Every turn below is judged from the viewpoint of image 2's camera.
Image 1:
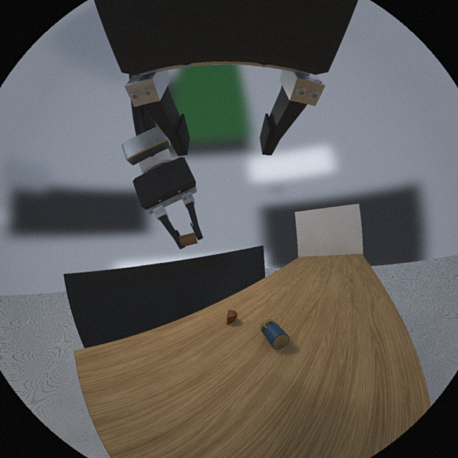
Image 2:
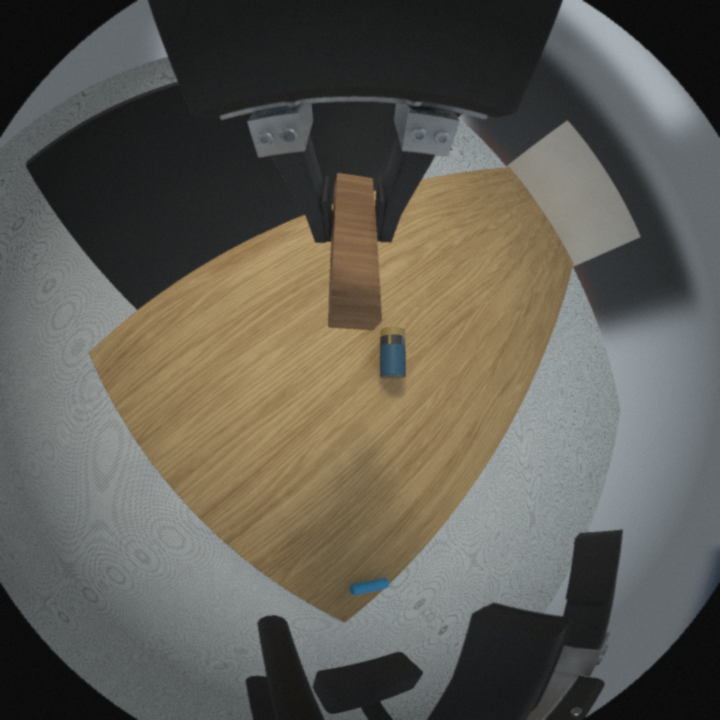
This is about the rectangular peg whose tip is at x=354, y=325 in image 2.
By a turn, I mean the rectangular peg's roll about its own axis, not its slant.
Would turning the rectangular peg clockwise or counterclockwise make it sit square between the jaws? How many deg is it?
Counterclockwise, 12 degrees
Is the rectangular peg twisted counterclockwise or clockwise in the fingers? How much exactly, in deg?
Clockwise, 12 degrees
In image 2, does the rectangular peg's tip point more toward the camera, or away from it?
Toward
